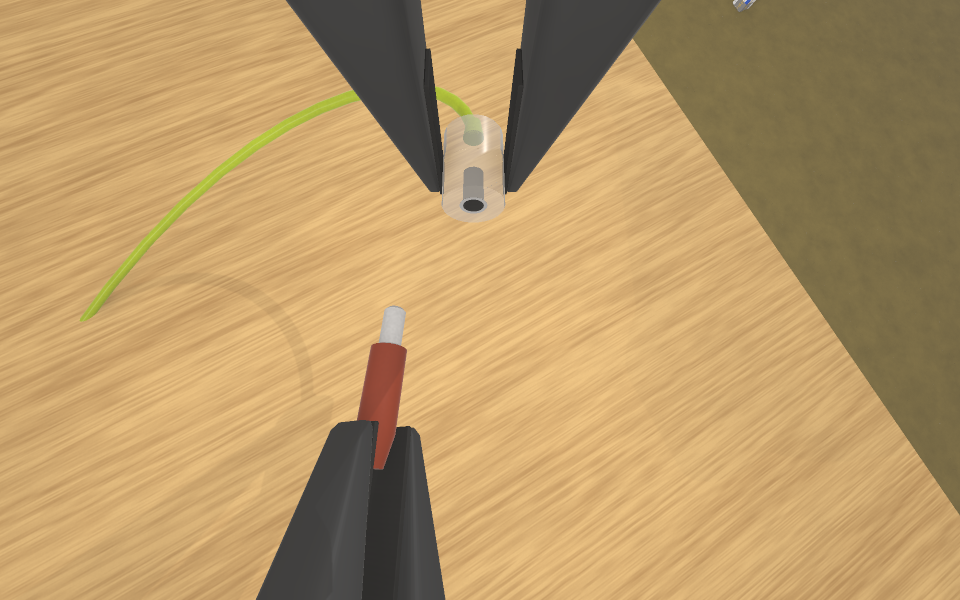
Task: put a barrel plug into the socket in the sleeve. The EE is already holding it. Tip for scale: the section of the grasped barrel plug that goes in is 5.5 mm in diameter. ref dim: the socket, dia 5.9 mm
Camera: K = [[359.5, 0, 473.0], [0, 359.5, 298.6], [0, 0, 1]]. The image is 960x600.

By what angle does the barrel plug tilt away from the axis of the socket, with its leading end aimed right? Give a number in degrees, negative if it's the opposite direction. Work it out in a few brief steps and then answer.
Leading end at x=395, y=308
20 mm back along its center line: x=383, y=385
If it were straight, that would be at x=389, y=387
The difference has a component of 5.5 px left
At about 4.29 px/mm, that's 5.5 / 4.29 = 1.3 mm
Its rear end leans asin(1.3 / 20) = 4° that way, so its leading end points right
Final answer: 4
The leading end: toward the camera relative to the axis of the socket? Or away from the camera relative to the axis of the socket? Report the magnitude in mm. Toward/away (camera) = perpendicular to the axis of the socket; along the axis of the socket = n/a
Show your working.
Leading end at x=395, y=308, socket at x=473, y=205
Gap along the axis ≈ 30.3 mm
Pushed straight in, it lands at x=403, y=208
Its miss has a component of 7.8 px away from the camera
Scale that way ≈ 2.0 px/mm
Offset = 7.8 / 2.0 = 3.9 mm
Final answer: Away, 3.9 mm
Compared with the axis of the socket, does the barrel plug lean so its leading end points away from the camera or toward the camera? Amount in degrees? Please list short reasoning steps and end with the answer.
If it were straight, the barrel plug would be seen about 73° from end-on
It's seen about 65° from end-on
Its rear end leans 73 - 65 = 8° toward the camera, so its leading end points away from the camera
Final answer: Away, 8°
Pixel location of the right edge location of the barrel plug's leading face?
x=403, y=309
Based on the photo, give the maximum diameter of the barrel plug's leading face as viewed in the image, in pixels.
15 px
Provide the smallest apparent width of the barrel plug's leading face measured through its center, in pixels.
6 px
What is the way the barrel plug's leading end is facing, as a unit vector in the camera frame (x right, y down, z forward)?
[0.05, -0.88, 0.47]
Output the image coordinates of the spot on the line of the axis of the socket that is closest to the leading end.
x=473, y=307
